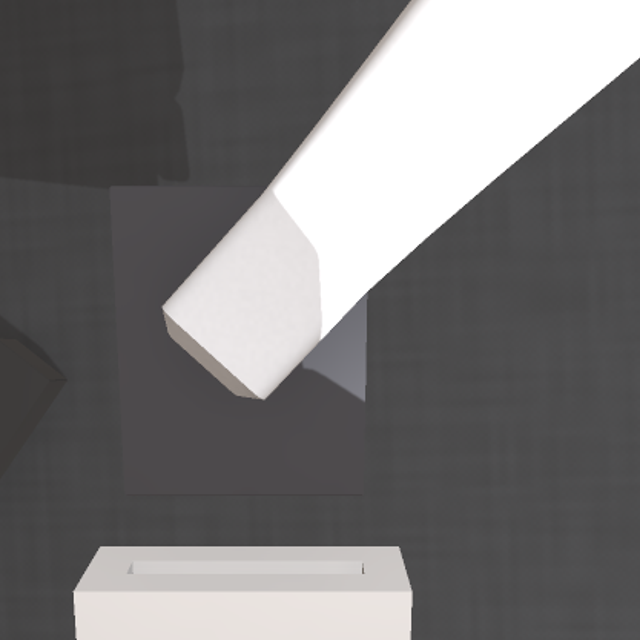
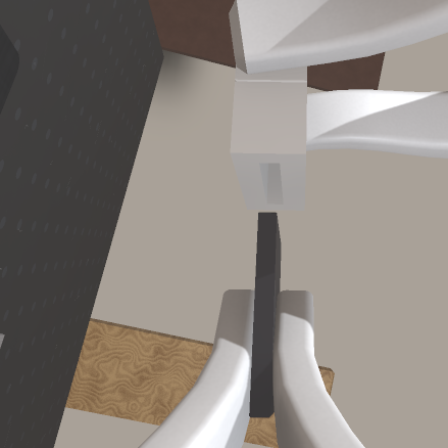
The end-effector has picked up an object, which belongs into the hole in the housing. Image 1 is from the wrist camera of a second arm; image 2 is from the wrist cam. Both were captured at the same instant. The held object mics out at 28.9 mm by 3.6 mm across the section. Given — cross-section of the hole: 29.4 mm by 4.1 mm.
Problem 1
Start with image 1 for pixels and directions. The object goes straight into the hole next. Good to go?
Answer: Yes. It's lined up and straight, so slide it straight in.
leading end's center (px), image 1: (245, 491)
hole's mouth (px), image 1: (246, 567)
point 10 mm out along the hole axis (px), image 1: (245, 491)
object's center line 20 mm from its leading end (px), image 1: (242, 329)
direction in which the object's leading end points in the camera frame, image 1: [0.00, 0.97, 0.24]
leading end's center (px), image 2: (271, 229)
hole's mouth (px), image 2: (272, 185)
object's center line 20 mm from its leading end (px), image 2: (267, 326)
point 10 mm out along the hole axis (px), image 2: (271, 229)
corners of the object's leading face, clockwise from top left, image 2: (258, 211), (276, 212), (281, 244), (266, 244)
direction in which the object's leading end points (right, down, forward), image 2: [0.02, -0.92, 0.38]
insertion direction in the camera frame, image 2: [0.02, -0.92, 0.38]
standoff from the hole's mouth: 10.0 mm
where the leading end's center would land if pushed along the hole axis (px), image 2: (272, 185)
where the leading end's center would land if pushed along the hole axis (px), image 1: (246, 567)
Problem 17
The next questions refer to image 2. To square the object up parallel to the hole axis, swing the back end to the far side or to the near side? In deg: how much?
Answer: 0°
